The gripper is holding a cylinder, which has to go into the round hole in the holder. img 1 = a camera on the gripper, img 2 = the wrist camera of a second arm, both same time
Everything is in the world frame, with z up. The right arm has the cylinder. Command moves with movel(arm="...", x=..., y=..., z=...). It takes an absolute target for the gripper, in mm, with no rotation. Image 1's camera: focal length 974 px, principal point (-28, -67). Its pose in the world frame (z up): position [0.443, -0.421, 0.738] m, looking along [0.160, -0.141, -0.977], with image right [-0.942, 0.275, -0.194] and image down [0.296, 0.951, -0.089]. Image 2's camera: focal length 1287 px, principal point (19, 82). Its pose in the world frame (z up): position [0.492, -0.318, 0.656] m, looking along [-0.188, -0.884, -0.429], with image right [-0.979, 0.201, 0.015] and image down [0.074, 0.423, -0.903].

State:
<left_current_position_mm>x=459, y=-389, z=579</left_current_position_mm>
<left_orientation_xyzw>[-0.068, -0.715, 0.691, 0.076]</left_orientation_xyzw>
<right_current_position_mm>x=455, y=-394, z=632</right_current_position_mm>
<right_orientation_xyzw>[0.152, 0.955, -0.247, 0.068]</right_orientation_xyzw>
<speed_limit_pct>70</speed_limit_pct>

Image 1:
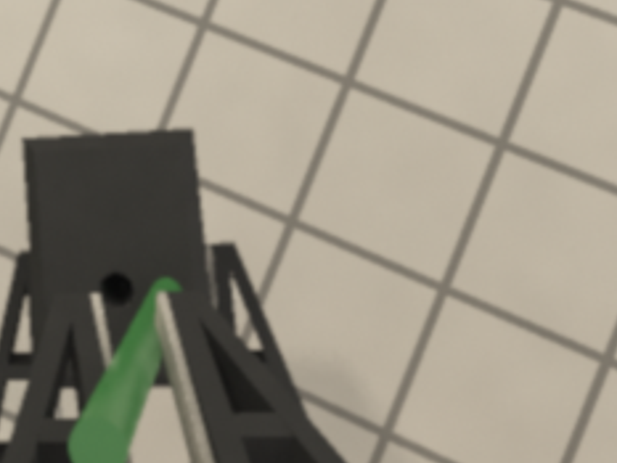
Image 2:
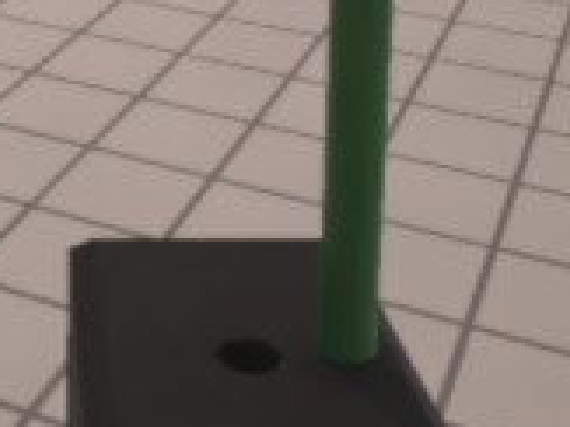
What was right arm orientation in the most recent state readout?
[0.152, 0.955, -0.247, 0.068]
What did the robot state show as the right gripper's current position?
x=455, y=-394, z=632
